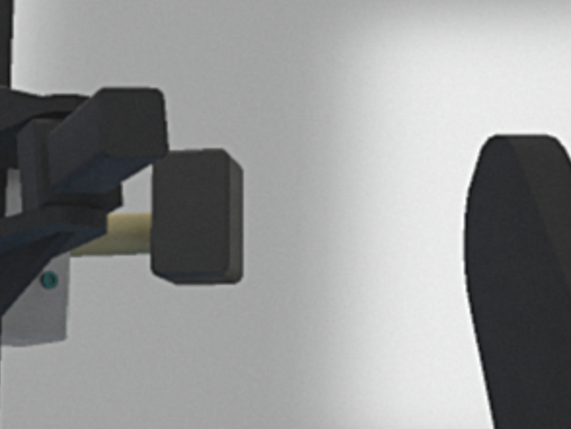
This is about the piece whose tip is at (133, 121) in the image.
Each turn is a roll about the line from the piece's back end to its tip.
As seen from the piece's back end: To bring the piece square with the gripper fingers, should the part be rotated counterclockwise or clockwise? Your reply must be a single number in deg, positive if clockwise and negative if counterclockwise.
-5.9
